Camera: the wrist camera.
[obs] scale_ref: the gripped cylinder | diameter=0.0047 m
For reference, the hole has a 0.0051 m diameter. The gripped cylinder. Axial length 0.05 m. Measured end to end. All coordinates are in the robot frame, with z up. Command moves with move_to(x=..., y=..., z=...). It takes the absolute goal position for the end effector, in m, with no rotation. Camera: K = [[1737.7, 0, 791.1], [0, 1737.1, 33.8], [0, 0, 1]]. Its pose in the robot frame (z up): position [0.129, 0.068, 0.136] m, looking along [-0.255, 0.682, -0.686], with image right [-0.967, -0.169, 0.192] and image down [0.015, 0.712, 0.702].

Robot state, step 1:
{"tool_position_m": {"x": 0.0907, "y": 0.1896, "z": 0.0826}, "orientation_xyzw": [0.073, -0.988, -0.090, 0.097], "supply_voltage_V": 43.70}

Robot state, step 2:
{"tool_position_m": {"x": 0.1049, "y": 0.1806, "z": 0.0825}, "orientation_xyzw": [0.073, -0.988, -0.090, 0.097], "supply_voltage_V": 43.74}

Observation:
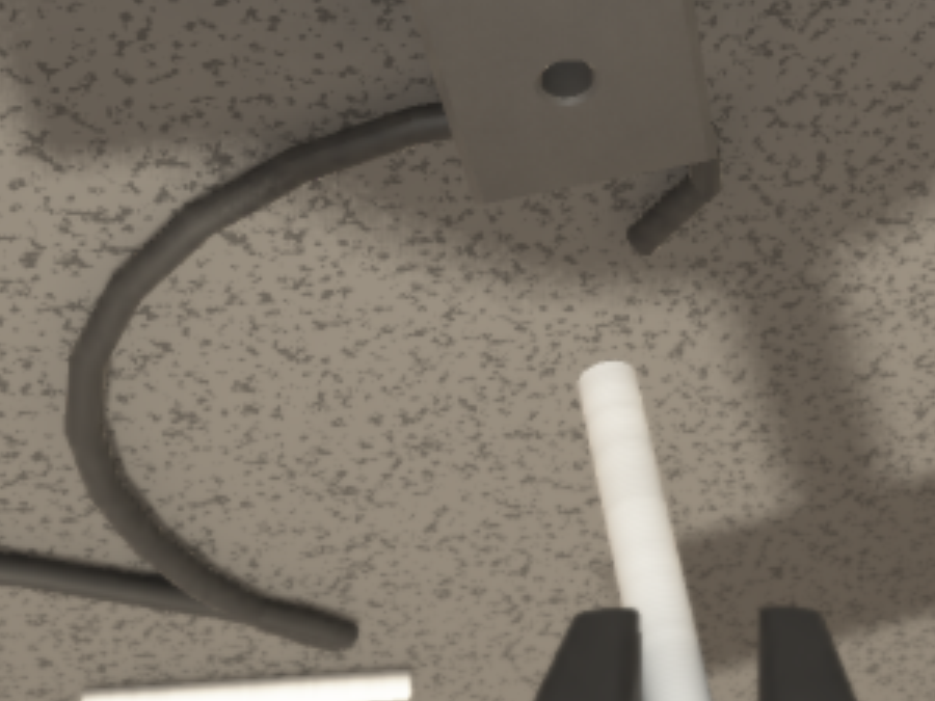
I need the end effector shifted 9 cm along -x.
move_to(x=0.0149, y=0.1806, z=0.0825)

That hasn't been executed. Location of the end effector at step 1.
{"x": 0.0907, "y": 0.1896, "z": 0.0826}
